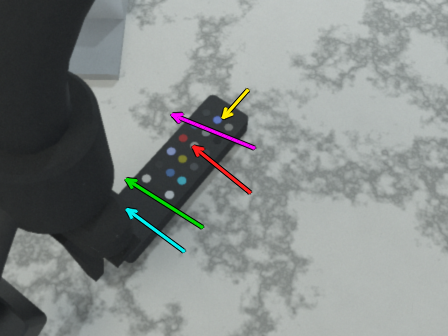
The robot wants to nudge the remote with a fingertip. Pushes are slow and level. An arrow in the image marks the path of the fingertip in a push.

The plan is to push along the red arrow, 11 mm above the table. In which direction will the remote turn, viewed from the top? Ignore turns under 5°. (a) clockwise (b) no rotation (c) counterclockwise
c
